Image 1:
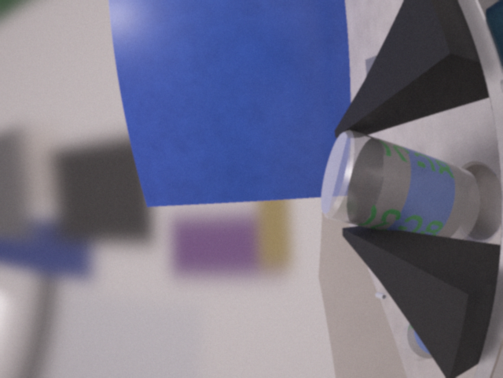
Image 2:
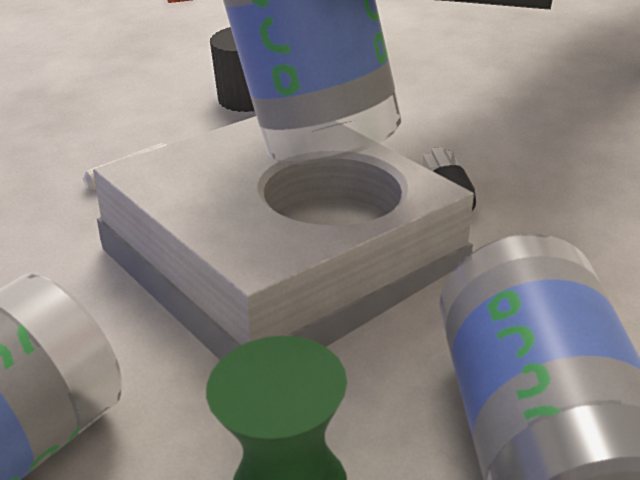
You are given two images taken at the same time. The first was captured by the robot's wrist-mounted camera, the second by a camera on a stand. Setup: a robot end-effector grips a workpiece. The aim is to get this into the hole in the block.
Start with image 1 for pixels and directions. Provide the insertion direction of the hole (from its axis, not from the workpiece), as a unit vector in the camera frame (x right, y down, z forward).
[1.00, -0.07, -0.02]
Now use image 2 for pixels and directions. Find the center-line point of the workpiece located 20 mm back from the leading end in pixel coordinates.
(320, 80)
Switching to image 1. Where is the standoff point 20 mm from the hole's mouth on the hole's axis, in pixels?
(453, 206)
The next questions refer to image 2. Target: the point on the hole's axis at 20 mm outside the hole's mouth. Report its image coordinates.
(333, 130)
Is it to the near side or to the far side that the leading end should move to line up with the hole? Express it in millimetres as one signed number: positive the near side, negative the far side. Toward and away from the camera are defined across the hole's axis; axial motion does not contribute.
-1
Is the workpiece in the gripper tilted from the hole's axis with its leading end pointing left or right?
right
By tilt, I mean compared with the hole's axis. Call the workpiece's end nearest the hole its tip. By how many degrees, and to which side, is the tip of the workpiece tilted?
15° to the right
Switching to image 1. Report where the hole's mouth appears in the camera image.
(475, 203)
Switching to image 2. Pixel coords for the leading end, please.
(335, 140)
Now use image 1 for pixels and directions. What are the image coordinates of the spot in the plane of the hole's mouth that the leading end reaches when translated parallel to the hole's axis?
(475, 204)
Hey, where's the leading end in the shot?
(456, 207)
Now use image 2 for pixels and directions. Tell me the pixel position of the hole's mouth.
(332, 185)
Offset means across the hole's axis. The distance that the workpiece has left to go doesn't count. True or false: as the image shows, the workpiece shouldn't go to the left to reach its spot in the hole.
False
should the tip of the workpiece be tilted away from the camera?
yes
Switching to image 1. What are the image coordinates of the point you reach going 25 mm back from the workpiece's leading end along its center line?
(424, 198)
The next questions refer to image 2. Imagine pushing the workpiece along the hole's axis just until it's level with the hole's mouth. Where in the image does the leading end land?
(335, 186)
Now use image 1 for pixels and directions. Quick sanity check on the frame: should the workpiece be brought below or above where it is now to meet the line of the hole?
Above
